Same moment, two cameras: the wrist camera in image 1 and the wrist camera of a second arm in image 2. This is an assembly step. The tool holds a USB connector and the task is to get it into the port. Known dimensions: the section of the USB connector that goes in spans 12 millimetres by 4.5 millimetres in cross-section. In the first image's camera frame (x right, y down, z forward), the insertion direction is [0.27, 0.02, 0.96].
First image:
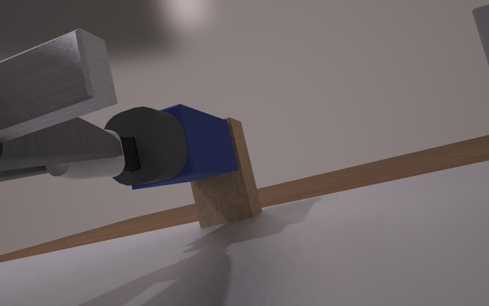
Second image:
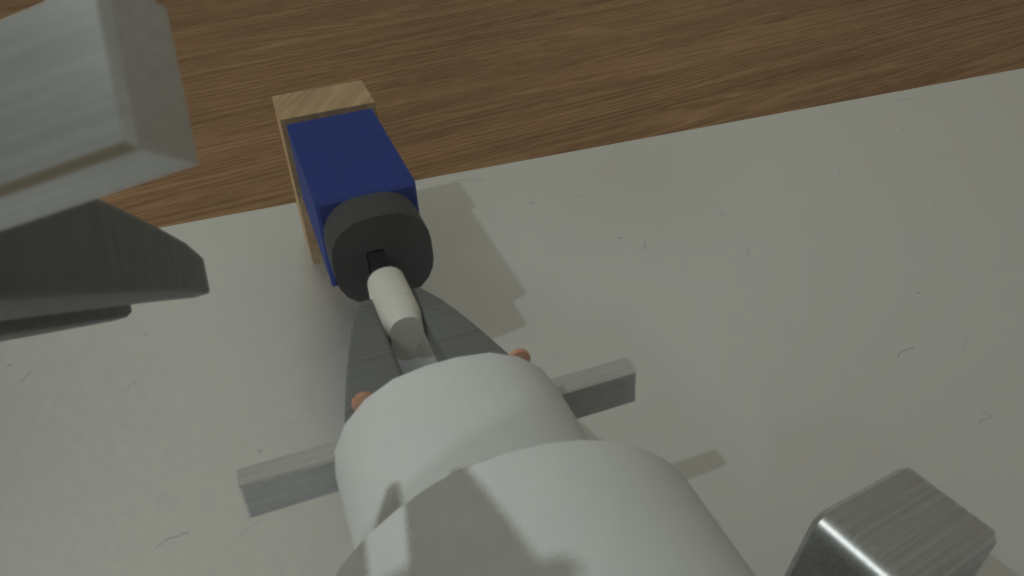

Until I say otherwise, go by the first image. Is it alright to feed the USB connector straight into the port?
Yes. It's lined up and straight, so push it straight in.
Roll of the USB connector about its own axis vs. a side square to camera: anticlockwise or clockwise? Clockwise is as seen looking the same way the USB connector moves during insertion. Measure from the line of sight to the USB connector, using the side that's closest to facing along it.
Anticlockwise
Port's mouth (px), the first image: (131, 154)
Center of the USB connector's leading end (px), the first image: (131, 154)
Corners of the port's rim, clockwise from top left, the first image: (122, 140), (134, 136), (141, 169), (129, 172)
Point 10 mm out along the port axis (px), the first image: (115, 153)
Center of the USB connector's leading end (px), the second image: (378, 269)
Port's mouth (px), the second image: (378, 268)
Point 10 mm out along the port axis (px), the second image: (385, 286)
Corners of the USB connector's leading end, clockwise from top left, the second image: (367, 253), (382, 249), (388, 284), (373, 287)
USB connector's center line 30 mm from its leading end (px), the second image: (402, 326)
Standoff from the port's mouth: 0.2 mm
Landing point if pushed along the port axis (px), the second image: (377, 268)
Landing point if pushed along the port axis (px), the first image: (131, 154)
